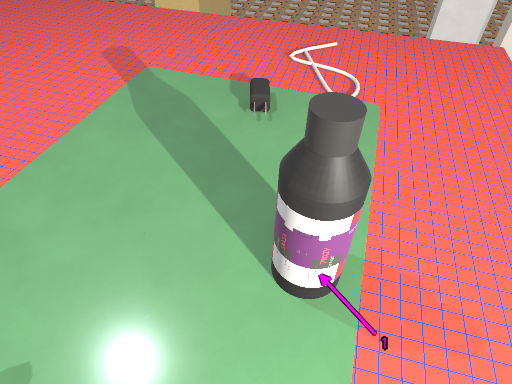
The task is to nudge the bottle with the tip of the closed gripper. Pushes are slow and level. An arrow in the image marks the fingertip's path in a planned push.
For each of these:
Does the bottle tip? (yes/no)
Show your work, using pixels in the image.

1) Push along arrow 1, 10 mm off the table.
Center of mass: (315, 215)
Path: (374, 333) to (321, 275)
The push is 10 mm up, and the edge of the base is 26 mm past the center of mass.
Tipping takes table friction over about 2.6, and most tables have less.
Answer: no
